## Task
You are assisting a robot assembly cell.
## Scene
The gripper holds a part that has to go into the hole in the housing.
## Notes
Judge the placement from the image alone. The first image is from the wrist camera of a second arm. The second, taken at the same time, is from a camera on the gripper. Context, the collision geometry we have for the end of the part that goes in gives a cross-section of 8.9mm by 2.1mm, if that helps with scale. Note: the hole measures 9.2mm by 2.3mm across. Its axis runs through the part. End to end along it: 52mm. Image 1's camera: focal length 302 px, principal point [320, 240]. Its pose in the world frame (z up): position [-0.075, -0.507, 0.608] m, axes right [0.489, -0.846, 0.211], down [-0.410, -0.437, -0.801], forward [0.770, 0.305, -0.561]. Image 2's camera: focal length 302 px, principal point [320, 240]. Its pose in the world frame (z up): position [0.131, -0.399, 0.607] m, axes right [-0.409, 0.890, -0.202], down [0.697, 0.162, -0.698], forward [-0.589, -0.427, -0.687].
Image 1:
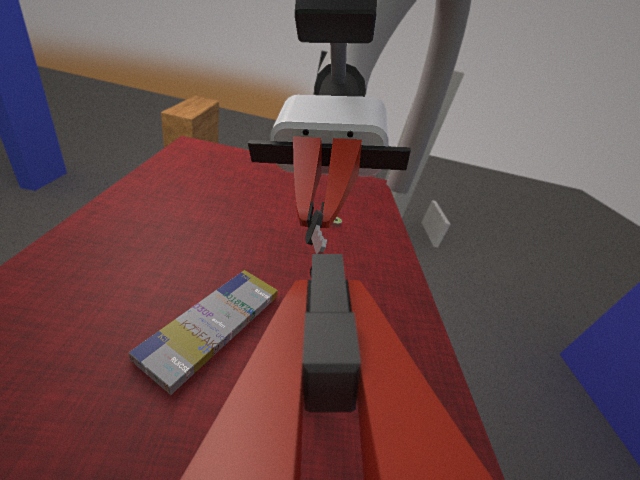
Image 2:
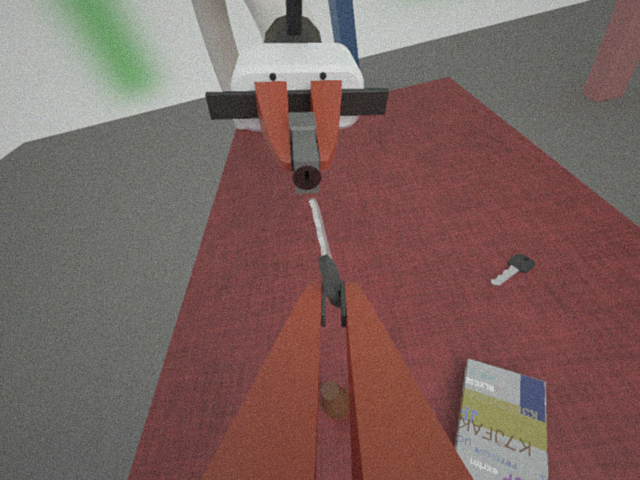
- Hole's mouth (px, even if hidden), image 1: [327, 272]
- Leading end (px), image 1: [322, 249]
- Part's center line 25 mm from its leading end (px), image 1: [316, 234]
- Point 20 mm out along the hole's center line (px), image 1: [326, 247]
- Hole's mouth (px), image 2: [306, 178]
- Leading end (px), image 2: [313, 199]
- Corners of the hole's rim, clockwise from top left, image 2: [304, 170], [309, 170], [309, 185], [304, 185]
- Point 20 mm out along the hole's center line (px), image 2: [309, 203]
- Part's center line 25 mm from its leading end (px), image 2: [324, 246]
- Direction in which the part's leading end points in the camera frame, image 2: [-0.20, -0.86, 0.47]
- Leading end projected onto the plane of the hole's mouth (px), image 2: [310, 177]
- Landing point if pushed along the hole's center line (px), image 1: [322, 272]

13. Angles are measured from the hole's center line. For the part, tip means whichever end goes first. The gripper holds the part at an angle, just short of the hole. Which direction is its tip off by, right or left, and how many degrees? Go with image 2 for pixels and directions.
Left, 6 degrees

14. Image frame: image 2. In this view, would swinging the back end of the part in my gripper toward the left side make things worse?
No

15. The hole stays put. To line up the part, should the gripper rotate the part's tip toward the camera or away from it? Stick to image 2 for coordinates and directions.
Rotate the tip 15° away from the camera.

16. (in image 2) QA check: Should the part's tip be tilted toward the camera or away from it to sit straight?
The tip should be tilted 15° away from the camera.

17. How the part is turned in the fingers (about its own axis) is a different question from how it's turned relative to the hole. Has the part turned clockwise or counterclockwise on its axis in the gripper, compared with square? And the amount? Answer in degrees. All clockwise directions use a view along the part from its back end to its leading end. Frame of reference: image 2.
19° counterclockwise

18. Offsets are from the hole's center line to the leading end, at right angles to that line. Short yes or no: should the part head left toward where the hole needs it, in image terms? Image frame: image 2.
Yes

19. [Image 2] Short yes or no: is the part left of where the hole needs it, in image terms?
No

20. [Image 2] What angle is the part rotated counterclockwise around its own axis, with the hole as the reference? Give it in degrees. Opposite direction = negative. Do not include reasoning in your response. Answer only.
22

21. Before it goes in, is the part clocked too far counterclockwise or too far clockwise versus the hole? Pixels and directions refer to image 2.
counterclockwise

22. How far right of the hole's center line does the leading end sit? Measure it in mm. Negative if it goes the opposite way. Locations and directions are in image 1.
-1.8

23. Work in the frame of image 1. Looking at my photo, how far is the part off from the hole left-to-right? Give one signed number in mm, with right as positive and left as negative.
-1.8 mm
